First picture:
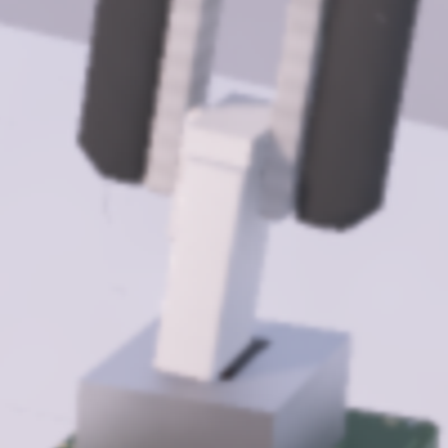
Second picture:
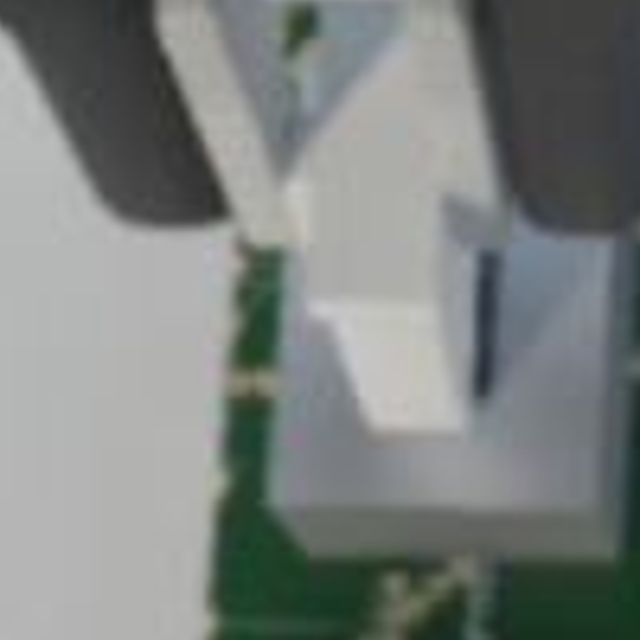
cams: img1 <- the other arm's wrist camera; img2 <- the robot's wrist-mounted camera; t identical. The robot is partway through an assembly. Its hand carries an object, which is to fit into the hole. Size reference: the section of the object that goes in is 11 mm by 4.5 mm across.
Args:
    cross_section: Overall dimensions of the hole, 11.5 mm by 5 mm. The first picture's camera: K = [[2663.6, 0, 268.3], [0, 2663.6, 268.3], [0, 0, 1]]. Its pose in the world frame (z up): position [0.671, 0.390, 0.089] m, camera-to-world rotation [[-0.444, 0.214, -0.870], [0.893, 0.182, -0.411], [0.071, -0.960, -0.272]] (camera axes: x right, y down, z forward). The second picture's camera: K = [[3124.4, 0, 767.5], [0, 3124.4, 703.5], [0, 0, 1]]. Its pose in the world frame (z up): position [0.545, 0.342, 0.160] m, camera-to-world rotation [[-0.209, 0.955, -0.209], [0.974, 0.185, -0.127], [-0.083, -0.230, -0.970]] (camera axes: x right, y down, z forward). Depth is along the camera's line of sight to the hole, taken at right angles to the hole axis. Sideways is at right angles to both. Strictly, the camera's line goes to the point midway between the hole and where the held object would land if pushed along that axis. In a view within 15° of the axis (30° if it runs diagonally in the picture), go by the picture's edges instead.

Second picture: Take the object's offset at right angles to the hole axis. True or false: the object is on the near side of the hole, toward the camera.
True

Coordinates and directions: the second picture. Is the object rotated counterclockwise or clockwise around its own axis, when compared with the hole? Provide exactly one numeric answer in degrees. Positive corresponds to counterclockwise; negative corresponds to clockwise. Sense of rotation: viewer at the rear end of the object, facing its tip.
1

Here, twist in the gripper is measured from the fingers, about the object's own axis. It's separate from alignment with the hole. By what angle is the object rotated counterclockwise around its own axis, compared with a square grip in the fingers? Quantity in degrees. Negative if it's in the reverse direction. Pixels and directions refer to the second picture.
0

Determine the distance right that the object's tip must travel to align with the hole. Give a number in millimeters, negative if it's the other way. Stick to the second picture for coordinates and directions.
1.6

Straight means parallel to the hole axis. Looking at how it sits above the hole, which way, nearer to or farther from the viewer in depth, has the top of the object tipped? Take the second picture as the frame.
Toward the viewer

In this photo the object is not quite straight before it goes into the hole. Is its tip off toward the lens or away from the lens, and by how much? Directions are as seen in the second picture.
Away from the lens, 3°

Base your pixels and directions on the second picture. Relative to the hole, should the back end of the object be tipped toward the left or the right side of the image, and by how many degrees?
Toward the left side, 4 degrees

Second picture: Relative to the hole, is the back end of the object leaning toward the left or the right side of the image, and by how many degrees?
Toward the right side, 4 degrees
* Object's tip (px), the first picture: (203, 355)
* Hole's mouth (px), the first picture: (220, 355)
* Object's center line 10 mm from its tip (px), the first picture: (223, 228)
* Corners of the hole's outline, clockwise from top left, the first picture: (164, 371), (212, 330), (274, 340), (229, 382)
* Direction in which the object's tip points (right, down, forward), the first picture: [-0.16, 0.94, 0.30]
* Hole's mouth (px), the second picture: (446, 280)
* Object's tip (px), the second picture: (424, 314)
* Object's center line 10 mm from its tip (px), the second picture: (400, 232)
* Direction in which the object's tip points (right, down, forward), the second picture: [-0.01, 0.22, 0.98]
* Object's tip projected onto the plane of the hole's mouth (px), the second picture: (425, 317)
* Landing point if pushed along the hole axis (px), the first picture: (203, 360)

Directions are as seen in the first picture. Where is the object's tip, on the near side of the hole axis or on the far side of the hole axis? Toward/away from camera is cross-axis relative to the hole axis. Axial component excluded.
Near side

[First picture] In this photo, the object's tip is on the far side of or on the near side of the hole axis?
Near side
